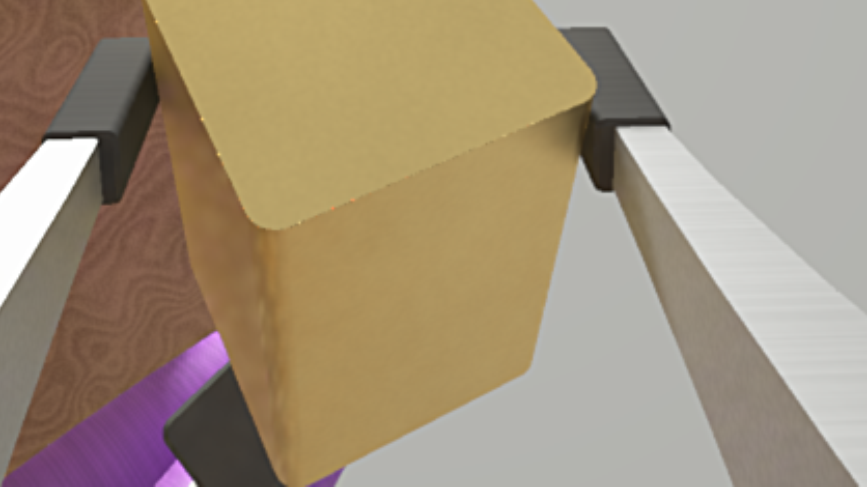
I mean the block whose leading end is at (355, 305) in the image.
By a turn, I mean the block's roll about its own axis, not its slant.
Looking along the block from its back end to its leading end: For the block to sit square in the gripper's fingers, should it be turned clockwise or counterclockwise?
Clockwise

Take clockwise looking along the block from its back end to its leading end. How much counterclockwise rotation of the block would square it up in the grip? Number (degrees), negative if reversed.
-25

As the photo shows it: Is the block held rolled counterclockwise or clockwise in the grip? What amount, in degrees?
Counterclockwise, 25°

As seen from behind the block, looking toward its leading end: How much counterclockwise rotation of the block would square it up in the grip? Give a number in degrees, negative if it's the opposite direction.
-25

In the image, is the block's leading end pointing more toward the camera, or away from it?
Away
